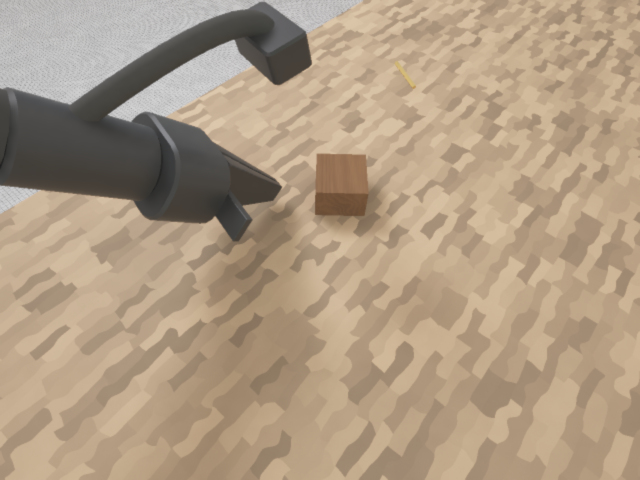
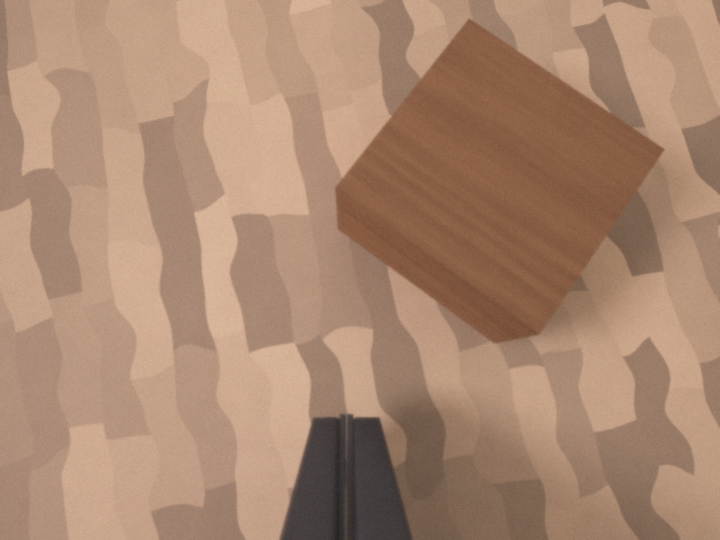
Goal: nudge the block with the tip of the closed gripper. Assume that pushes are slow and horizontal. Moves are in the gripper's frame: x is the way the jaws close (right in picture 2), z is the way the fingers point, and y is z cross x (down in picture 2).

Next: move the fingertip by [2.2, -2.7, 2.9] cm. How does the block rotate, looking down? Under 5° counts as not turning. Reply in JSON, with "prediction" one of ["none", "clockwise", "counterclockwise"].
{"prediction": "none"}

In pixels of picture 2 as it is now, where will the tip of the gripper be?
[445, 250]

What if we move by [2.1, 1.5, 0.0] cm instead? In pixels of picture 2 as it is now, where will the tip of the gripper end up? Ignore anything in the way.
[440, 479]

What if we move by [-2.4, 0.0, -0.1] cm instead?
[227, 441]
